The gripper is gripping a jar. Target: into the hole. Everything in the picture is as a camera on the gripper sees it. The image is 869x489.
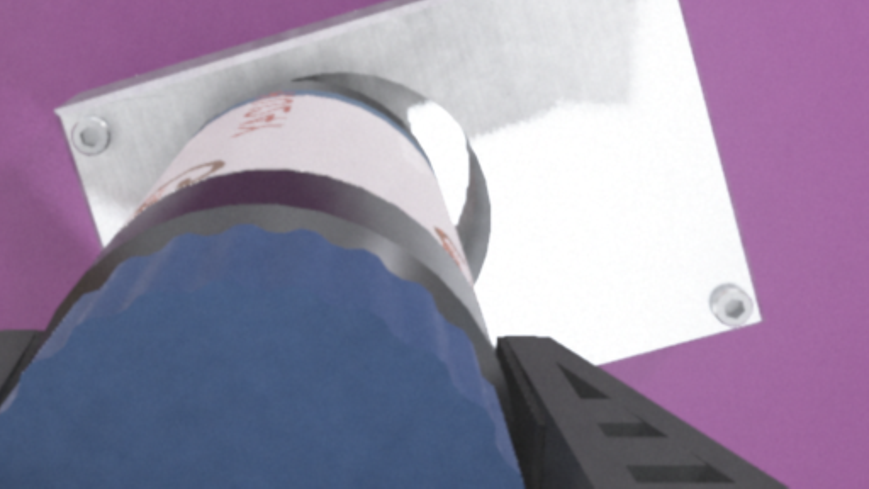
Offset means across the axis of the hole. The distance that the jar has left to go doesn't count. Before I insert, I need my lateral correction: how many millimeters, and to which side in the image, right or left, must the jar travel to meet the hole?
5.7 mm, right
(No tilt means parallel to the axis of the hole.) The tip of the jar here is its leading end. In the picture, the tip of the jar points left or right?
right
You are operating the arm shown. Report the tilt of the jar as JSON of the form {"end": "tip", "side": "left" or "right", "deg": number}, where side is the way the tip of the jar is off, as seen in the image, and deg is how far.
{"end": "tip", "side": "right", "deg": 2.2}
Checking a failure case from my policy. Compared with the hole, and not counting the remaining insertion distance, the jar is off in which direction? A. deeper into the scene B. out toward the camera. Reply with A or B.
B
